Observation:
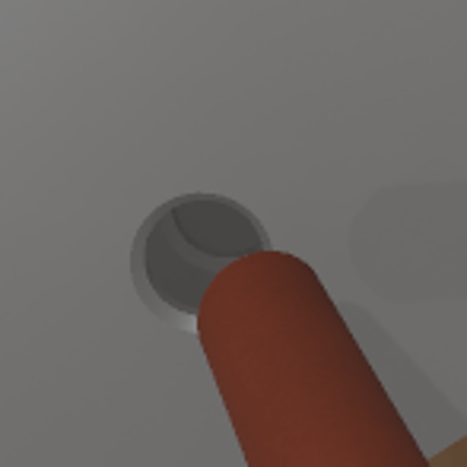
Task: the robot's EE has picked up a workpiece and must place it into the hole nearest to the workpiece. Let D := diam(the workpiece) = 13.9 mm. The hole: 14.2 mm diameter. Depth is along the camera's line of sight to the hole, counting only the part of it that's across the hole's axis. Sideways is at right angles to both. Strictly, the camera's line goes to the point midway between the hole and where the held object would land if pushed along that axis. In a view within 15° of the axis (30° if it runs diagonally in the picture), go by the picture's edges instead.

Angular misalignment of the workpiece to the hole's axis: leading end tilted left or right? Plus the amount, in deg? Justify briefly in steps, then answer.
Leading end at [258, 307]
30 mm back along its center line: [325, 444]
If it were straight, that would be at [212, 457]
The difference has a component of 103.2 px right
At about 11.07 px/mm, that's 103.2 / 11.07 = 9.3 mm
Its tail end leans asin(9.3 / 30) = 18° that way, so its leading end points left
Answer: 18° left
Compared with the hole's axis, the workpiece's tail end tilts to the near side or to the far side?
near side
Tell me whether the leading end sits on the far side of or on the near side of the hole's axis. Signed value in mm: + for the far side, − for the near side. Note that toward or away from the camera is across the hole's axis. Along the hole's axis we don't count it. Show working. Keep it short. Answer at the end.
Leading end at [258, 307], hole at [202, 263]
Gap along the axis ≈ 14.9 mm
Pushed straight in, it lands at [276, 251]
Its miss has a component of 36.0 px to the near side
Scale that way ≈ 8.27 px/mm
Offset = 36.0 / 8.27 = 4.4 mm
Answer: -4.4
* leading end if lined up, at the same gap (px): [178, 320]
